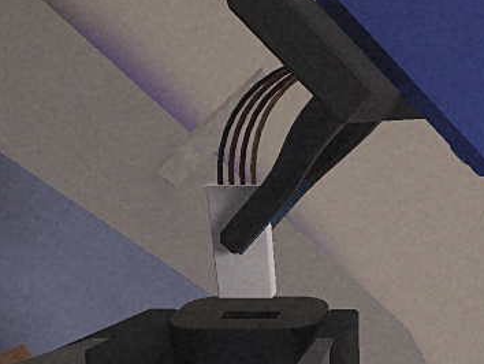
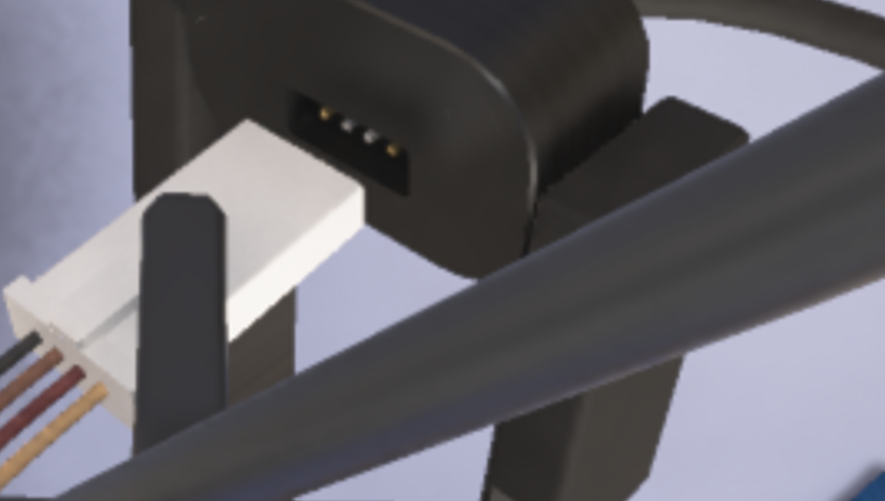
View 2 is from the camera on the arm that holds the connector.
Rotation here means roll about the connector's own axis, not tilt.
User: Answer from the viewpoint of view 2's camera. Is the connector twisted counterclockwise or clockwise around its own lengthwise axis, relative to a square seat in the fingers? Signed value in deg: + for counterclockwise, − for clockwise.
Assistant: 10
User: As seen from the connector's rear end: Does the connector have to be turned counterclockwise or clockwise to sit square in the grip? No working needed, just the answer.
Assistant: Clockwise
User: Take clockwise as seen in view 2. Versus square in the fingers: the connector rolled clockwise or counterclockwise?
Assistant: Counterclockwise
